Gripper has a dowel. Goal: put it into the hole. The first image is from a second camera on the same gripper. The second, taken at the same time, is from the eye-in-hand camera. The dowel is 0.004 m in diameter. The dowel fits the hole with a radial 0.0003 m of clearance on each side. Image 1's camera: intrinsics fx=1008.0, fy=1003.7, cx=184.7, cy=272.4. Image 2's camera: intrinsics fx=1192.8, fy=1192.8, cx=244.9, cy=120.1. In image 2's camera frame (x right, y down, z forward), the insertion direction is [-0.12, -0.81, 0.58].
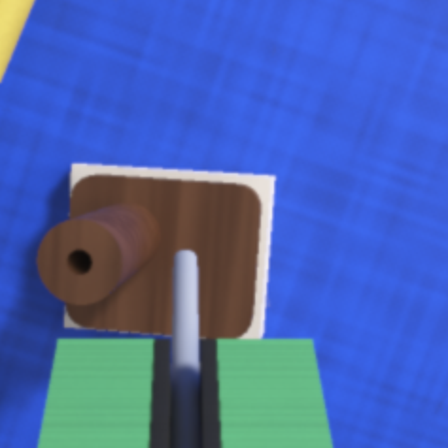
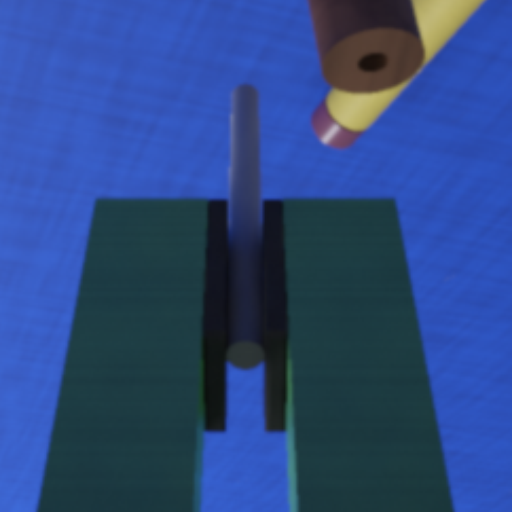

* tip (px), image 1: [185, 259]
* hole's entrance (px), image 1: [79, 262]
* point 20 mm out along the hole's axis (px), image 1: [51, 277]
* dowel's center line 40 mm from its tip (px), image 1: [185, 406]
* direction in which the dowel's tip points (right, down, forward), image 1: [0.00, -0.52, 0.86]
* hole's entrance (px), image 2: [373, 62]
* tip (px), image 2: [245, 96]
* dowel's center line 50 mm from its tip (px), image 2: [245, 326]
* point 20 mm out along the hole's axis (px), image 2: [399, 177]
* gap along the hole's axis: 3.1 mm
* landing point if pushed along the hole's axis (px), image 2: [242, 78]
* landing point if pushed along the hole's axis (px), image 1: [187, 257]
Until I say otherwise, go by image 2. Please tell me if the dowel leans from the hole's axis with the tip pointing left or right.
right
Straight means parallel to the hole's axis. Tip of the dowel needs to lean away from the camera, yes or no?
No
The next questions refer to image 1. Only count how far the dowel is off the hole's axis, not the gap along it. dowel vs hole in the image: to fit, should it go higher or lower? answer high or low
low
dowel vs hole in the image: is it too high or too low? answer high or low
high
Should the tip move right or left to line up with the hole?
left
